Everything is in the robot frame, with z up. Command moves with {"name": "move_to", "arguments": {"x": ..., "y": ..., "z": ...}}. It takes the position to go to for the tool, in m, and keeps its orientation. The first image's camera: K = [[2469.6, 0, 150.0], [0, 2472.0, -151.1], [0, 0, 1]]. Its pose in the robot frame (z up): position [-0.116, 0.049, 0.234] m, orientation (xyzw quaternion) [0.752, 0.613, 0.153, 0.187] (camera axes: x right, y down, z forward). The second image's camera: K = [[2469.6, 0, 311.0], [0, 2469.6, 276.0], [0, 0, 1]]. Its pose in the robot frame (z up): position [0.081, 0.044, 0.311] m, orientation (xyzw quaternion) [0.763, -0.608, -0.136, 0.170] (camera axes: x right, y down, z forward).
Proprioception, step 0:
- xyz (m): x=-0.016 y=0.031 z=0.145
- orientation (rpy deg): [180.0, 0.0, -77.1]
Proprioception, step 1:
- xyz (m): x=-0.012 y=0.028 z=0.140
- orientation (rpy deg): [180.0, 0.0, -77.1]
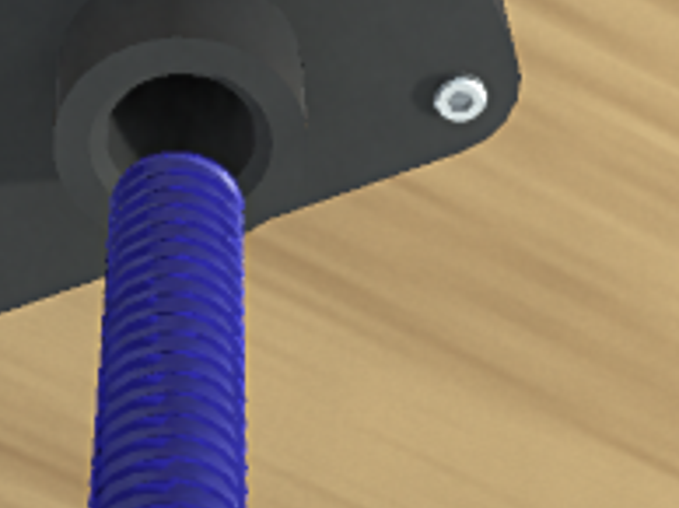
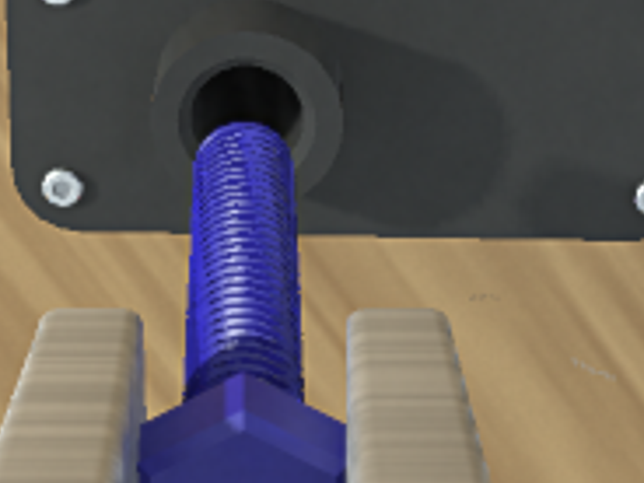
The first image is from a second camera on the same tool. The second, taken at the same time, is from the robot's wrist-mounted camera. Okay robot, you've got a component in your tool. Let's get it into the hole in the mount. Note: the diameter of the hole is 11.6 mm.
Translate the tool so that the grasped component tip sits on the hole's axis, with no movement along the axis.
{"name": "move_to", "arguments": {"x": -0.011, "y": 0.028, "z": 0.140}}
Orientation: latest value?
[180.0, 0.0, -77.1]
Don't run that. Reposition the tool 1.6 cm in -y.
{"name": "move_to", "arguments": {"x": -0.012, "y": 0.012, "z": 0.140}}
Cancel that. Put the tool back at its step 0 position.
{"name": "move_to", "arguments": {"x": -0.016, "y": 0.031, "z": 0.145}}
